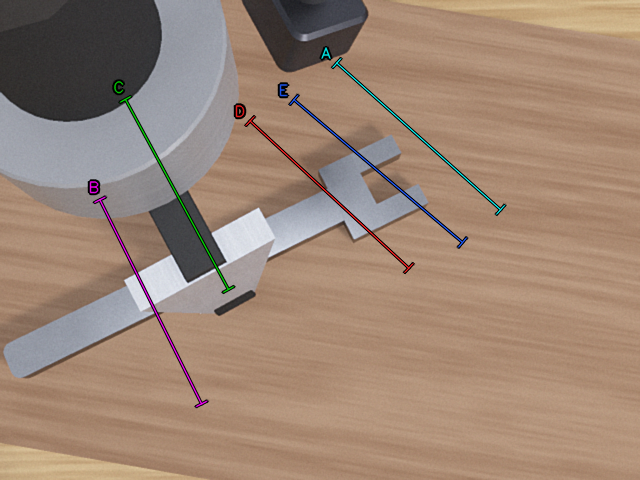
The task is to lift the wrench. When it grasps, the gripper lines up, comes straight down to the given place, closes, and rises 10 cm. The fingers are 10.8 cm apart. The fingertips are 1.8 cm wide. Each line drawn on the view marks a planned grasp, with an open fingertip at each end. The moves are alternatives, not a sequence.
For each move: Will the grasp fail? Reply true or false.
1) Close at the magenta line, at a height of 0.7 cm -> false
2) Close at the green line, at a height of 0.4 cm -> false
